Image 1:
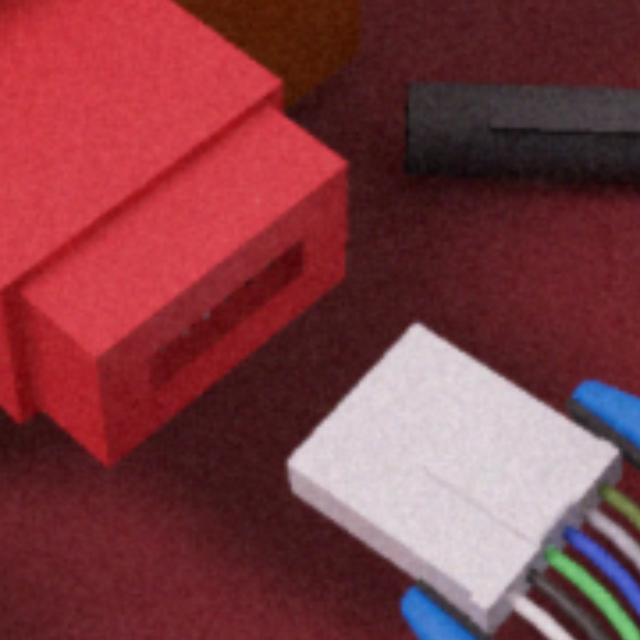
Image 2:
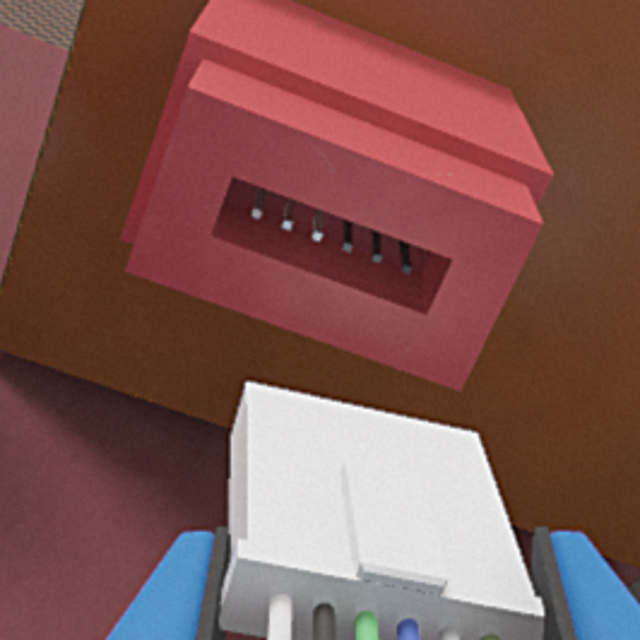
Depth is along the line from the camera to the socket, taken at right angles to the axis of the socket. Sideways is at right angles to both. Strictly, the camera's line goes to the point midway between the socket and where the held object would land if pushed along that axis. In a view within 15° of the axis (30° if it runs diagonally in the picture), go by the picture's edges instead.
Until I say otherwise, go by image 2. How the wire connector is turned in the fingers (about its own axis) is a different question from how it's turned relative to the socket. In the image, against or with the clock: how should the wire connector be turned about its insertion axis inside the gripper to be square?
against the clock
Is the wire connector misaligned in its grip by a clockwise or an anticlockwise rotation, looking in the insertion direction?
Clockwise
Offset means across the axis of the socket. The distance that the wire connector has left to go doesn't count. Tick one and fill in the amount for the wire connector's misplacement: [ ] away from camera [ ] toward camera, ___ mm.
Away from camera, 13.2 mm
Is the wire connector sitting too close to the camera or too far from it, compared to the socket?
Too far
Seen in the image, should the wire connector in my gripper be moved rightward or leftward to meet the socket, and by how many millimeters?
Leftward, 2.4 mm
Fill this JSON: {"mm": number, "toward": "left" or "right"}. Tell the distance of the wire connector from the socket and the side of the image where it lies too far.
{"mm": 2.4, "toward": "right"}
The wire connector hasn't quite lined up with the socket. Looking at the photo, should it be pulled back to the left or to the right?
It should be pulled back to the left.
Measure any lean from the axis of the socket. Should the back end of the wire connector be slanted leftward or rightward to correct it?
It should be slanted leftward.
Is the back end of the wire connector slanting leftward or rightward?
It slants rightward.
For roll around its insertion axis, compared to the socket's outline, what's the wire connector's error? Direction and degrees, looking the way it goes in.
Counterclockwise 5°
